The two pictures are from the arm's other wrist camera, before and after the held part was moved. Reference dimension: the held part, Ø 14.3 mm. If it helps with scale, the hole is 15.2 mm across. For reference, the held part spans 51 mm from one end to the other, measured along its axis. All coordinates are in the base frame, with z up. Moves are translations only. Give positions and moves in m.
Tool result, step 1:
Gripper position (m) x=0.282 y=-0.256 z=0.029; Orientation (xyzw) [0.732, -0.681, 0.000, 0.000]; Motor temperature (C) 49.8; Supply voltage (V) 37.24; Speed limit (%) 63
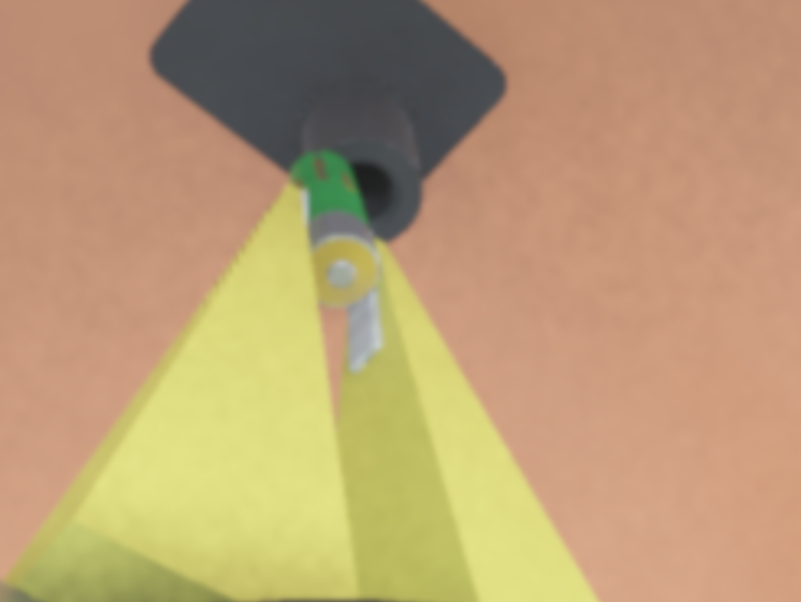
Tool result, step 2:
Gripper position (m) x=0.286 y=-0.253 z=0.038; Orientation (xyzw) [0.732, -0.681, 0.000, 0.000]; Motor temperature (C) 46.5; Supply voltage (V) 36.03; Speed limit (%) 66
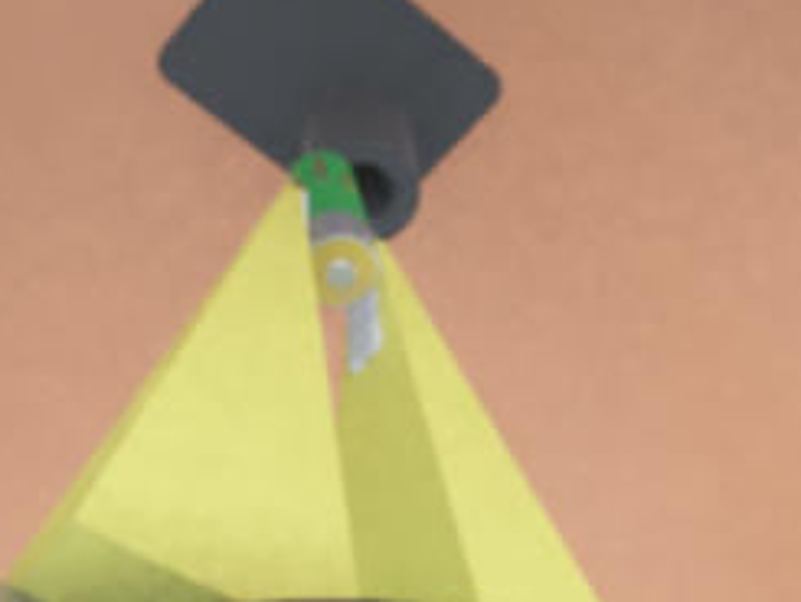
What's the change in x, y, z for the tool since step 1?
x=0.004 y=0.003 z=0.009
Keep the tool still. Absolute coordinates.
x=0.286 y=-0.253 z=0.038
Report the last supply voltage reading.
36.03 V
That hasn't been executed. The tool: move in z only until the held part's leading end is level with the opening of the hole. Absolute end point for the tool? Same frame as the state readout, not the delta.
x=0.286 y=-0.253 z=0.028
